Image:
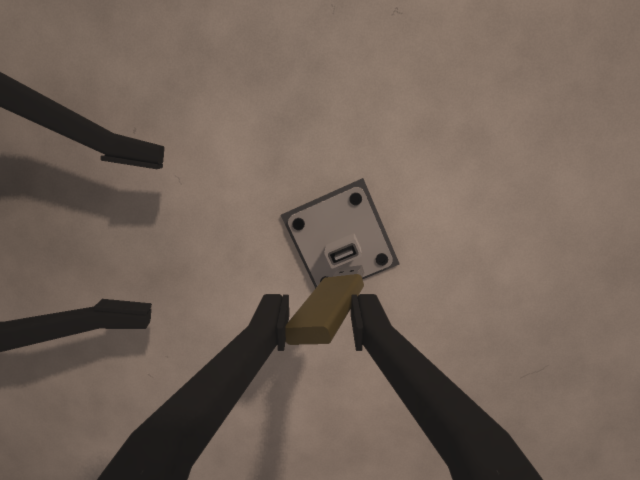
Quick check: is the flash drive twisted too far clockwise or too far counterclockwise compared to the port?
clockwise

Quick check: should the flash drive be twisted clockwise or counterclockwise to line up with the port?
counterclockwise

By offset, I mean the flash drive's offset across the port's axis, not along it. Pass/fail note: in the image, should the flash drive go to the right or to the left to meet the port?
To the left

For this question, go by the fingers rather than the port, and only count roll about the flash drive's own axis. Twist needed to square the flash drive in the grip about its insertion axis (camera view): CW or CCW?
CW

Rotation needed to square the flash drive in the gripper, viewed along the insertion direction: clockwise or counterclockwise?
Clockwise

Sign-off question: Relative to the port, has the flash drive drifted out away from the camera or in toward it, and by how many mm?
Out away from the camera, 5 mm

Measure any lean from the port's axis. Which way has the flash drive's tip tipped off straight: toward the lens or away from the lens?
Toward the lens, by 9°.

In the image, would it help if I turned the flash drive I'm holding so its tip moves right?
No

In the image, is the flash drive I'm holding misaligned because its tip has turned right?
Yes
